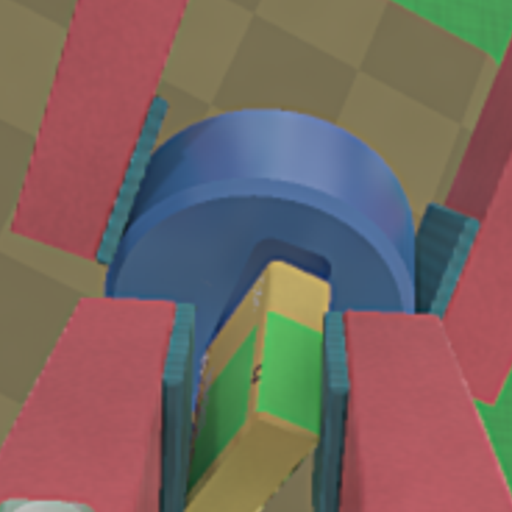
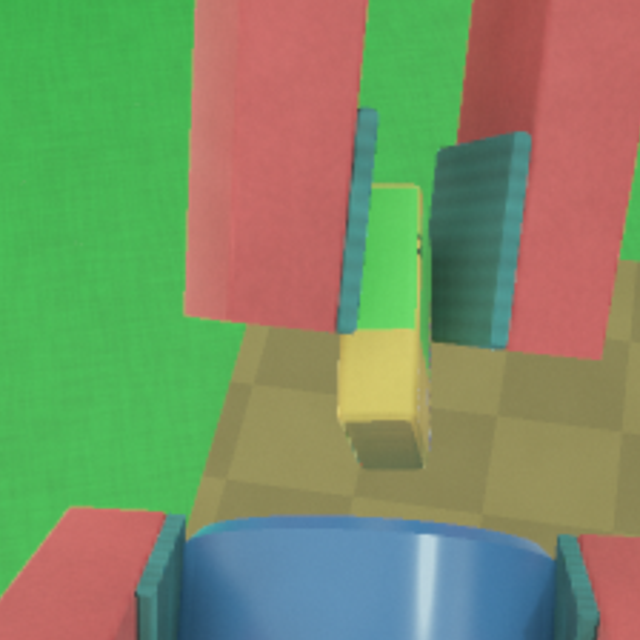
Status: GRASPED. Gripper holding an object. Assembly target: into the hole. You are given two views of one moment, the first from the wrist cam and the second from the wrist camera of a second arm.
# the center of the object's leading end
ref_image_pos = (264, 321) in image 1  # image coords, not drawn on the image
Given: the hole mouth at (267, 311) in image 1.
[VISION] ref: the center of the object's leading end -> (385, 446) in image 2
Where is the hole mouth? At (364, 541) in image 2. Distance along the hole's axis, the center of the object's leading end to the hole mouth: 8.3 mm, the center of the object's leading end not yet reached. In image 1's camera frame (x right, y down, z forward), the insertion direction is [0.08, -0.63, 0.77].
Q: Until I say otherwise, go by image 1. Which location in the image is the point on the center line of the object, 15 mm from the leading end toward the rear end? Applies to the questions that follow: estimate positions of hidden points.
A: (253, 423)

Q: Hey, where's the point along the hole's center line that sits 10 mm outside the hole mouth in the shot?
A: (260, 367)

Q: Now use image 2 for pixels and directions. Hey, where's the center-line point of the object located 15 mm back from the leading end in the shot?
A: (389, 294)

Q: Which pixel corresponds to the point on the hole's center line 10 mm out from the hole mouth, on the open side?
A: (370, 438)

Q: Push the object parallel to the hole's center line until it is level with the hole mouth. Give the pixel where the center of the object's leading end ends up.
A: (380, 535)

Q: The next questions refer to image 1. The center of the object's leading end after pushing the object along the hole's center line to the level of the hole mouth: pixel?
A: (270, 275)

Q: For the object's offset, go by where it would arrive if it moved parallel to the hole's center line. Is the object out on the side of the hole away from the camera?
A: No

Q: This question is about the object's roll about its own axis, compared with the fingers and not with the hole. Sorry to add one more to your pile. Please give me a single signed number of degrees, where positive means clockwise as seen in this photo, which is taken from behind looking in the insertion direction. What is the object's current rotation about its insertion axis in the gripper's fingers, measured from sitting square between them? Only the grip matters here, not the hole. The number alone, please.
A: 26

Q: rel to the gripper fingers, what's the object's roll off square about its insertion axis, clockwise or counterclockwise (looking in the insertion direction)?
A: clockwise

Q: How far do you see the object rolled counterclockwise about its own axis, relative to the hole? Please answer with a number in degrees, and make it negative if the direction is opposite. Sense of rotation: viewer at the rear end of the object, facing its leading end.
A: -7

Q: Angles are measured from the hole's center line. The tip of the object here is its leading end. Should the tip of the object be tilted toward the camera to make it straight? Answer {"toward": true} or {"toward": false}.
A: {"toward": false}
